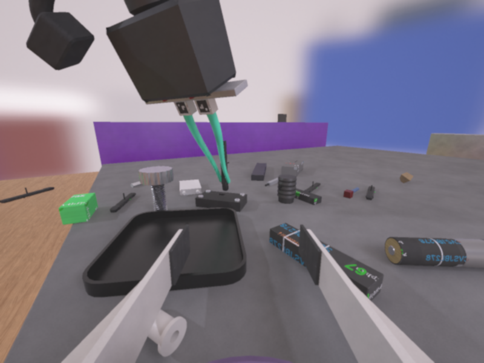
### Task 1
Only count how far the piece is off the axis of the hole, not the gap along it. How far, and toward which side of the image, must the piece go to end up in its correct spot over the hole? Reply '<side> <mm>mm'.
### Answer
left 5.3mm
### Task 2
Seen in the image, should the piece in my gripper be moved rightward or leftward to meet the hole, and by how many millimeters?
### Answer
Leftward, 5.3 mm
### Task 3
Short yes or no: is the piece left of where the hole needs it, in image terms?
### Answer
No
